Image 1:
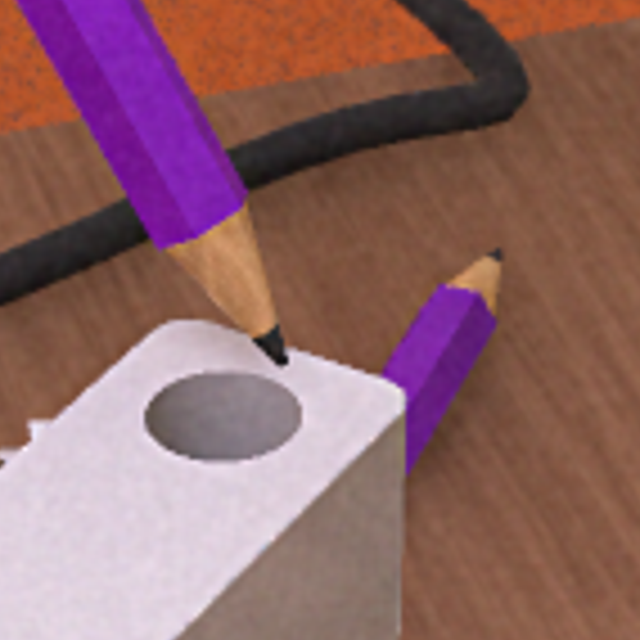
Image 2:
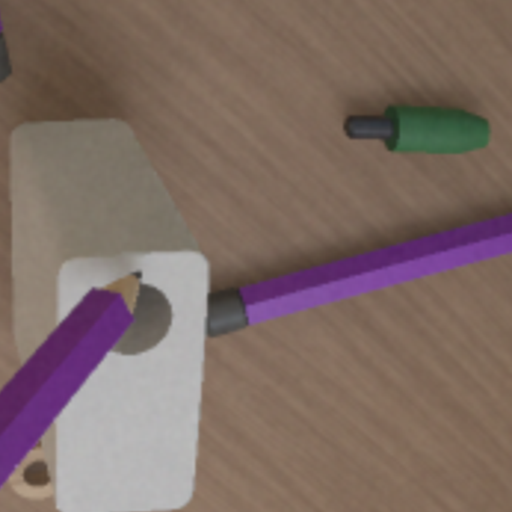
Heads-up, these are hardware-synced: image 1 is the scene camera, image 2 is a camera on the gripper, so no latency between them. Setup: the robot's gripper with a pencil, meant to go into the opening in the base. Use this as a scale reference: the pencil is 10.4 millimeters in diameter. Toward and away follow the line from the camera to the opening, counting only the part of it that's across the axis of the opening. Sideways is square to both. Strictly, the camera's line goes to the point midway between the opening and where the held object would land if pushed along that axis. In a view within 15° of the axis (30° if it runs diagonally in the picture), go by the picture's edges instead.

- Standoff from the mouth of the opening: 0.4 mm
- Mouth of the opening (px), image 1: (223, 415)
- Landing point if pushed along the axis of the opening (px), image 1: (283, 368)
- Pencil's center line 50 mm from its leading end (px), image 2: (22, 412)
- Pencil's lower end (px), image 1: (283, 364)
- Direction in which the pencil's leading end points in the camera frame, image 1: [0.52, 0.82, 0.26]
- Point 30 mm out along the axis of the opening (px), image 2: (167, 405)
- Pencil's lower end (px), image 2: (139, 272)
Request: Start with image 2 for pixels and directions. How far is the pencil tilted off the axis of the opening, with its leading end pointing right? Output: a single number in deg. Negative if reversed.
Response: 30
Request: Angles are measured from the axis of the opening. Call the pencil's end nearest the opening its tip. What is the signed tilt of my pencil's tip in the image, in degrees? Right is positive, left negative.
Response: 30°
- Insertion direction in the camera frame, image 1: [0.11, 0.77, 0.63]
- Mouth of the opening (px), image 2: (132, 319)
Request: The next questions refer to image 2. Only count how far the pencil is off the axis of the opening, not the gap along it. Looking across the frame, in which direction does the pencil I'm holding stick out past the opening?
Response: To the right.
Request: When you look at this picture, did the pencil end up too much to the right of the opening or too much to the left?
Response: right
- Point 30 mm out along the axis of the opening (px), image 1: (219, 143)
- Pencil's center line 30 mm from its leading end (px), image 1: (133, 98)
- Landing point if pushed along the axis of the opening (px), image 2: (139, 271)
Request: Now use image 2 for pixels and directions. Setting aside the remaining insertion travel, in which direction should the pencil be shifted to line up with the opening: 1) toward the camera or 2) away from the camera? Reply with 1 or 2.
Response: 2
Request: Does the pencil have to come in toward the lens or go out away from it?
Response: out
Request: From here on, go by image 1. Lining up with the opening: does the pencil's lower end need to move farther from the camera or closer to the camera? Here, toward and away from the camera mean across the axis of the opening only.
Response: Closer
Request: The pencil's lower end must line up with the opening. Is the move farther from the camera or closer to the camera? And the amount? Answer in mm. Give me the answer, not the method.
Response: Closer, 7.7 mm
